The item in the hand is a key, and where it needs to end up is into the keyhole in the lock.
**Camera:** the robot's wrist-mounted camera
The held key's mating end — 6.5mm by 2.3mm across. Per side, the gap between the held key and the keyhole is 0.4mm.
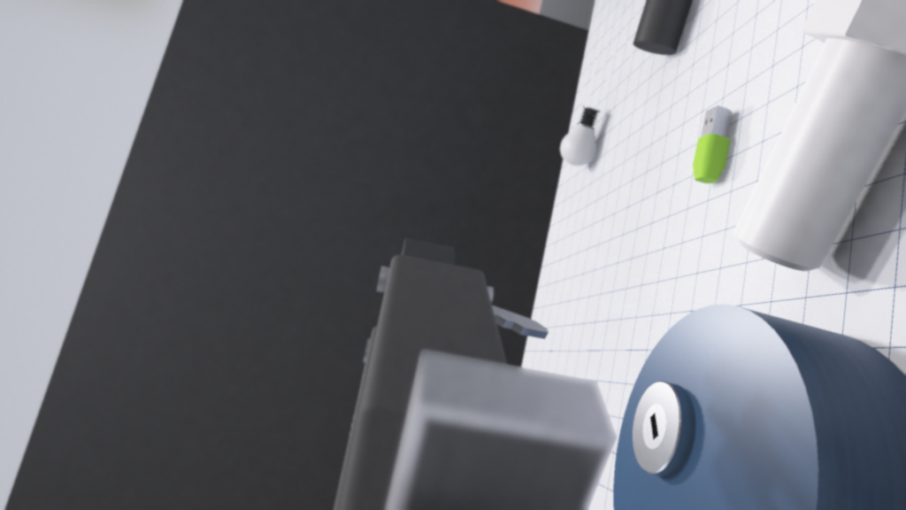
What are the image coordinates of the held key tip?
(546,333)
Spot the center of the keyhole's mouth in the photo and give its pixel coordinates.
(654,426)
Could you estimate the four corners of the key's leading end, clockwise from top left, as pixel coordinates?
(547,328), (548,332), (545,339), (543,335)
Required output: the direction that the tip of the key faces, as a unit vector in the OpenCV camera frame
[0.91, 0.34, 0.23]
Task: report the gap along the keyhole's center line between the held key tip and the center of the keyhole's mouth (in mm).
37.9 mm
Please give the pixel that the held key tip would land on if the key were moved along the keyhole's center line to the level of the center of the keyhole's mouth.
(673,365)
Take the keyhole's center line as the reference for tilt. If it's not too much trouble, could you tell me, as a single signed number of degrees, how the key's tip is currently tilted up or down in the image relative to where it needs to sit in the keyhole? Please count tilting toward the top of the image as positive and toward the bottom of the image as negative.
-5°
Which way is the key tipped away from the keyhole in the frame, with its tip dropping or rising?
dropping
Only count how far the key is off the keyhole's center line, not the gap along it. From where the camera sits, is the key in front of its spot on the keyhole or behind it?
in front
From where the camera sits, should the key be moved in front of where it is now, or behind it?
behind
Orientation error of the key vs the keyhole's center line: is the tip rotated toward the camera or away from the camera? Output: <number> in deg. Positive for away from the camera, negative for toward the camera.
6
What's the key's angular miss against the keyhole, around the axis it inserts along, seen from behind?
24 degrees counterclockwise
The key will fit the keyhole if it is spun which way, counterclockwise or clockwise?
clockwise
